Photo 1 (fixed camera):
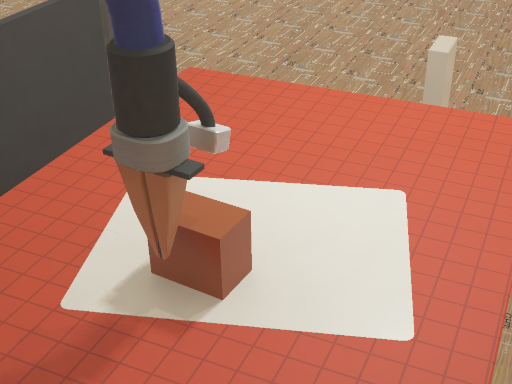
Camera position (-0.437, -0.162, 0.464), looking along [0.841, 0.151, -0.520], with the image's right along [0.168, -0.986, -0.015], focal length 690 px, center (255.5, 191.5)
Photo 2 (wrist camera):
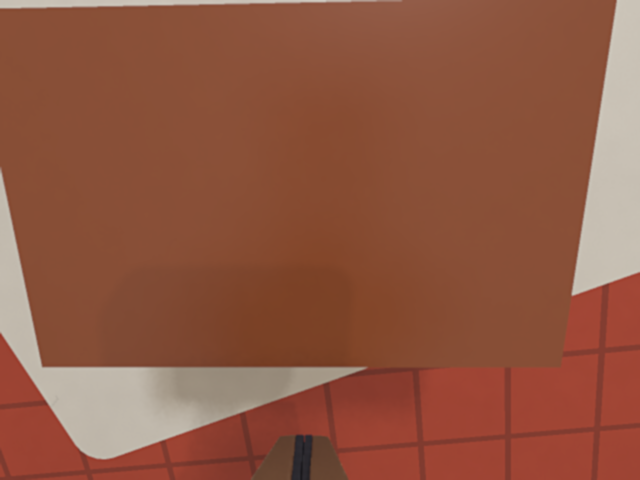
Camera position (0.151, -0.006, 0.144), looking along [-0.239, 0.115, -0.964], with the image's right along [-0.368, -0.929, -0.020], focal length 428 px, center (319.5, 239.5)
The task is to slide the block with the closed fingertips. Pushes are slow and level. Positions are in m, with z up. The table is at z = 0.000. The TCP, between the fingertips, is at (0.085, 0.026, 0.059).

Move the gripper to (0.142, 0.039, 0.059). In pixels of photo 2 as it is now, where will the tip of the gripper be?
(145, 246)

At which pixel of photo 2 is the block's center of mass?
(305, 176)

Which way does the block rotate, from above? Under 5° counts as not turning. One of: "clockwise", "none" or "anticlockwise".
clockwise
